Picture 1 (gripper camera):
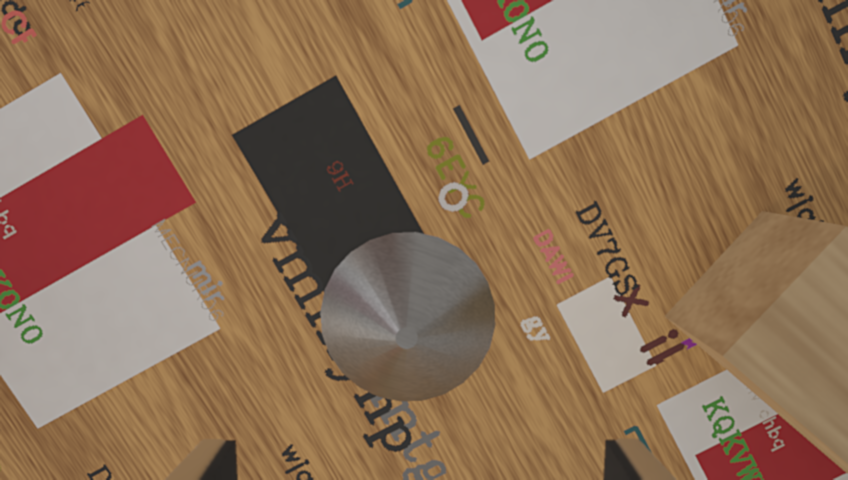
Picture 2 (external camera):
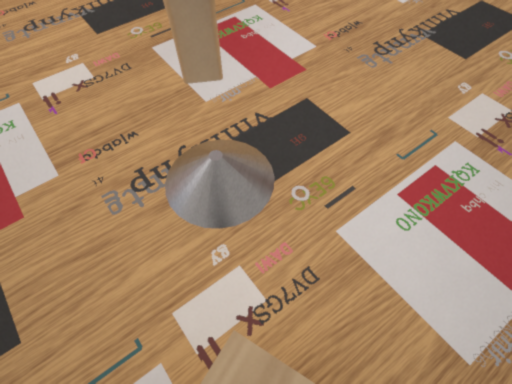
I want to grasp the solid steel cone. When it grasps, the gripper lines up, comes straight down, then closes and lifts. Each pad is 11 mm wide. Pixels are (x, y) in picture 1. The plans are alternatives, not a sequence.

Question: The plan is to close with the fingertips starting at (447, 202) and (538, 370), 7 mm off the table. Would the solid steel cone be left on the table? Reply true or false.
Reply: true

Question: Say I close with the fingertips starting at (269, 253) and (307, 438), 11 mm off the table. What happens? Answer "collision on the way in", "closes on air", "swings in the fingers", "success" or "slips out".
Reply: closes on air
